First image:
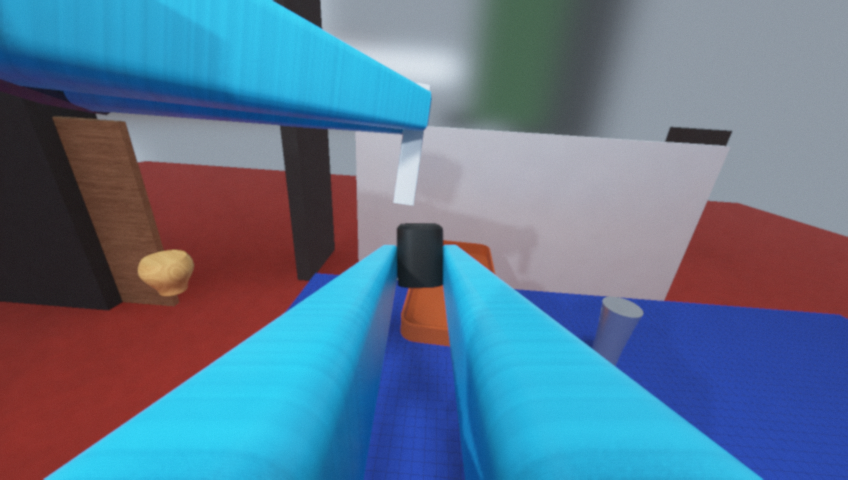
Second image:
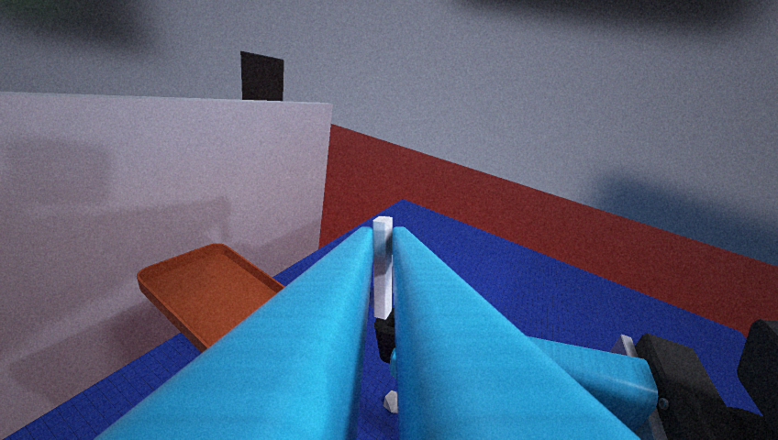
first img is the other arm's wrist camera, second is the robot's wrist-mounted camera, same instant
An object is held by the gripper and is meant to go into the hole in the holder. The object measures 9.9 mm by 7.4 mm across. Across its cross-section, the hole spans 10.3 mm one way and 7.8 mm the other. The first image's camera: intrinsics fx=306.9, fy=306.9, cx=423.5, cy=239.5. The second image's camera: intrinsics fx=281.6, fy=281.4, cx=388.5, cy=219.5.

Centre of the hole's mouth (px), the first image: x=415, y=223
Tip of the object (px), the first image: x=403, y=203
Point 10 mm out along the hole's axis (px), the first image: x=415, y=203
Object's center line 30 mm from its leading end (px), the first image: x=411, y=142
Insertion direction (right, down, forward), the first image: [0.01, 1.00, 0.09]
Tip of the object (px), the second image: x=382, y=313
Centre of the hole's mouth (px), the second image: x=395, y=321
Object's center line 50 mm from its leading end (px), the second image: x=382, y=229
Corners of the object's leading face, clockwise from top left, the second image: x=380, y=307, x=391, y=309, x=385, y=319, x=373, y=316
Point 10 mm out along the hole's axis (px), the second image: x=394, y=307
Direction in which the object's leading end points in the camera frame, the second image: [0.00, 0.96, 0.29]
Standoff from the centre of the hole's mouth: 10.0 mm
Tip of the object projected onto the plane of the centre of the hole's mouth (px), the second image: x=384, y=326
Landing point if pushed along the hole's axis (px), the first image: x=403, y=223
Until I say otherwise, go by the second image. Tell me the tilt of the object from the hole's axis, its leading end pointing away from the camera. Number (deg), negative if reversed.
-6.2
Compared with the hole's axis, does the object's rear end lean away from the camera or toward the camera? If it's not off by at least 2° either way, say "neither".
Away
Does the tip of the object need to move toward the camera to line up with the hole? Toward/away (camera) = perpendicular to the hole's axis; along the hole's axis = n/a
No
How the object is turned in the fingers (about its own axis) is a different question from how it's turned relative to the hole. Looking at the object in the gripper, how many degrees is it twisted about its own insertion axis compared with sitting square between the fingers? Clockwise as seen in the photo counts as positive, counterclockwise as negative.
20.3°
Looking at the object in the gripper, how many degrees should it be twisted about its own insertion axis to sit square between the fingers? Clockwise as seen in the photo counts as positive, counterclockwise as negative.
-20.3°
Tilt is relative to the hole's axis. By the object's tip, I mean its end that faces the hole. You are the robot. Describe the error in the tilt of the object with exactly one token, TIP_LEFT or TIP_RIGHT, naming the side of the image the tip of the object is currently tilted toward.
TIP_LEFT
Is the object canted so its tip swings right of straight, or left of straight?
Left
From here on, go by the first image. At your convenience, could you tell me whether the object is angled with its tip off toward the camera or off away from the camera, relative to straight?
Away
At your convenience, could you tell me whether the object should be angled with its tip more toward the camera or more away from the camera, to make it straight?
Toward
